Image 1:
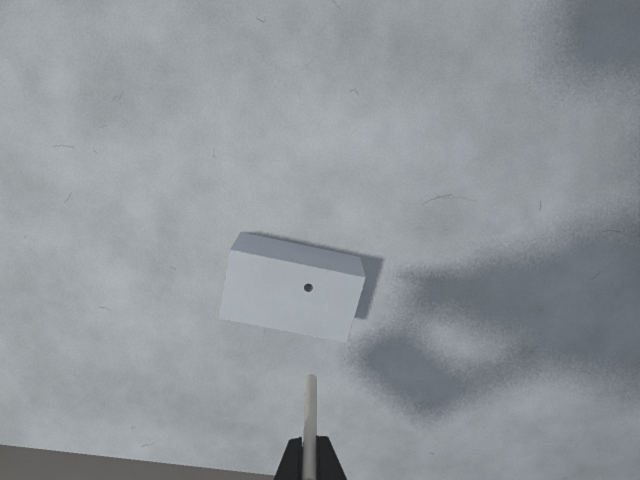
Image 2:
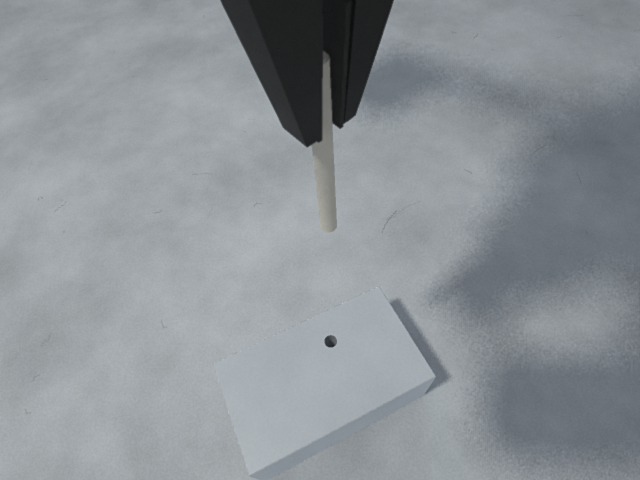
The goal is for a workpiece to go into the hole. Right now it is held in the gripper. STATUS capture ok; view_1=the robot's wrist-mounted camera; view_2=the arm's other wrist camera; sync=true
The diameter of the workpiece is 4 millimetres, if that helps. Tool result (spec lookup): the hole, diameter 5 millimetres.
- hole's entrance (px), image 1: (308, 287)
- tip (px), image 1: (311, 378)
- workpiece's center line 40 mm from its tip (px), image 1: (309, 471)
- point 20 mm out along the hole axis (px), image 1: (307, 305)
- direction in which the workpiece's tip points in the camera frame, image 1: [-0.01, -0.31, 0.95]
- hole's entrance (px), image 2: (330, 341)
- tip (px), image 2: (328, 226)
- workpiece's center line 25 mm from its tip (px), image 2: (322, 148)
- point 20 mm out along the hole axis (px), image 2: (328, 321)
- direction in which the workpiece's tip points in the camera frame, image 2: [0.06, 0.55, 0.83]
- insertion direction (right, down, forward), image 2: [0.06, 0.55, 0.83]
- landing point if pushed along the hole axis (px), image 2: (336, 337)
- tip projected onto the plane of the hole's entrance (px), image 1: (313, 288)
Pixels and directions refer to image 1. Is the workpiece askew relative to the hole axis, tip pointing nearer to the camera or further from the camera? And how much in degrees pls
0 deg
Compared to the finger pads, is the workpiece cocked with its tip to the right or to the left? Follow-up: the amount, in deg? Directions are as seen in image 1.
right, 1 deg
